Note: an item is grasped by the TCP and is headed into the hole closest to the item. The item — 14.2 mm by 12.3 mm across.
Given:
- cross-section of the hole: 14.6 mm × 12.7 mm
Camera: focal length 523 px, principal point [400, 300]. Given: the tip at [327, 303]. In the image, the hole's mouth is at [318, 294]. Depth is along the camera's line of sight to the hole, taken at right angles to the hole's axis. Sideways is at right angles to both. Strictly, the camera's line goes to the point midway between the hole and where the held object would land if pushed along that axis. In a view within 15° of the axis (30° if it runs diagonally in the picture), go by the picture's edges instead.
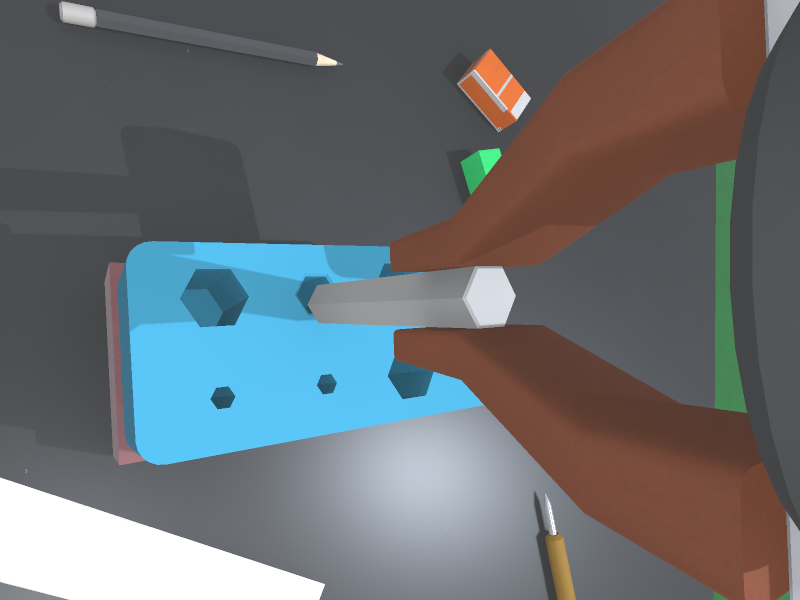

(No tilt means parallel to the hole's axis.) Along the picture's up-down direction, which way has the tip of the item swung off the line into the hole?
Upward

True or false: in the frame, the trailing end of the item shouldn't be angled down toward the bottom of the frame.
True

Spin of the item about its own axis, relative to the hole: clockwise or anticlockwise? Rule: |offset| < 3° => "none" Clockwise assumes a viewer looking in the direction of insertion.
none
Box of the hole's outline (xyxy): [298, 275, 336, 313]
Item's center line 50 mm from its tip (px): [410, 300]
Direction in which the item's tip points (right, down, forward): [-0.53, 0.02, 0.85]
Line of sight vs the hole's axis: 24.9°
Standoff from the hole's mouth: 6.8 mm
